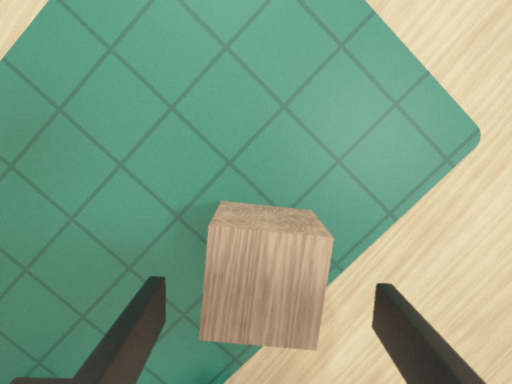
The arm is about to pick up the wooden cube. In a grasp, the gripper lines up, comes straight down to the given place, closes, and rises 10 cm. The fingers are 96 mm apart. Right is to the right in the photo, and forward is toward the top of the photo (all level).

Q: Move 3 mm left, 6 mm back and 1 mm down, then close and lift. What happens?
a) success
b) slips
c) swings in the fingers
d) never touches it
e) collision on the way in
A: d

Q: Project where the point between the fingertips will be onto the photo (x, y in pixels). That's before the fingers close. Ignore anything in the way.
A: (264, 311)
